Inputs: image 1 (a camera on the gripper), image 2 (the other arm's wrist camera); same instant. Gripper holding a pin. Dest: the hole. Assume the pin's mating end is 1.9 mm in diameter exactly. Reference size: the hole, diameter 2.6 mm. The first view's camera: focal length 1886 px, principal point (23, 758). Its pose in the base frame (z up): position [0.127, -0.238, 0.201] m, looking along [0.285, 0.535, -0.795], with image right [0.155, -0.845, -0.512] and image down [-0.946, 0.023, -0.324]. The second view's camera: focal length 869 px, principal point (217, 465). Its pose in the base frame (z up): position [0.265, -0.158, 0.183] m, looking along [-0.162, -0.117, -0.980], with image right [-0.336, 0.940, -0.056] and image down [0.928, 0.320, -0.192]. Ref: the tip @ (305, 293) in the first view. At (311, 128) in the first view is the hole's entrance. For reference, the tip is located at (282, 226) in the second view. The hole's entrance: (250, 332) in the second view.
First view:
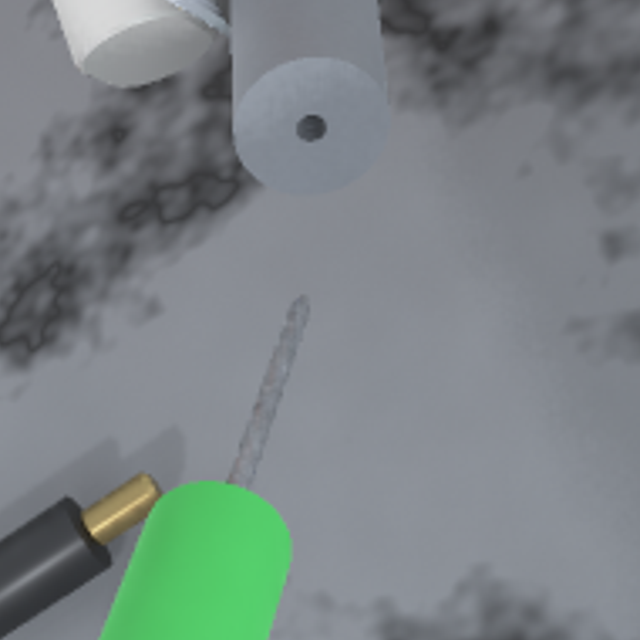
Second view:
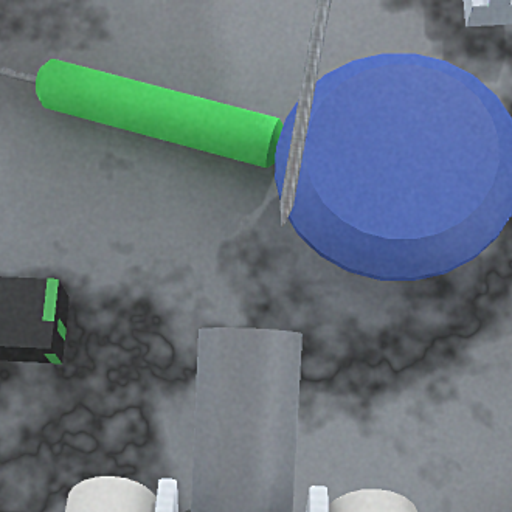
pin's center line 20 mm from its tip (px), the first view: (259, 426)
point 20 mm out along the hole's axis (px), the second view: (257, 175)
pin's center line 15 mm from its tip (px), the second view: (304, 107)
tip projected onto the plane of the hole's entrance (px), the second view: (277, 335)
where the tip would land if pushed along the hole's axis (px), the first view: (299, 190)
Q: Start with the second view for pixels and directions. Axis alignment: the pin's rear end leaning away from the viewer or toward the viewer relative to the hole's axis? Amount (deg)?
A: 12° toward
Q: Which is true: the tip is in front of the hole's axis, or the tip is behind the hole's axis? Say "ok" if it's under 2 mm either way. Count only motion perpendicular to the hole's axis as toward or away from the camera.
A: behind
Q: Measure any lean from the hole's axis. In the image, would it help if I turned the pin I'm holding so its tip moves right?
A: Yes
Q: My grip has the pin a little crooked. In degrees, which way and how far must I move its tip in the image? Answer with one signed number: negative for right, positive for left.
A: -8°
